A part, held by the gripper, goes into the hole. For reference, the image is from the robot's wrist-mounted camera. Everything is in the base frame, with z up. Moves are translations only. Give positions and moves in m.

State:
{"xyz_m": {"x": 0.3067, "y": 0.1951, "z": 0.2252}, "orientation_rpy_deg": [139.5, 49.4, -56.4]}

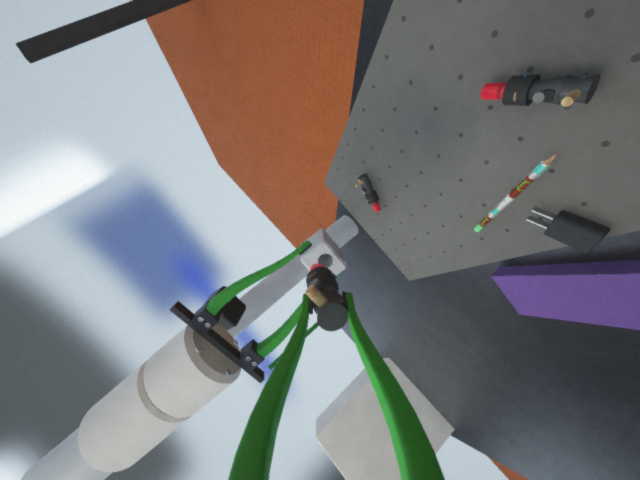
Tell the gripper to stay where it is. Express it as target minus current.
{"x": 0.0000, "y": 0.0000, "z": 0.0000}
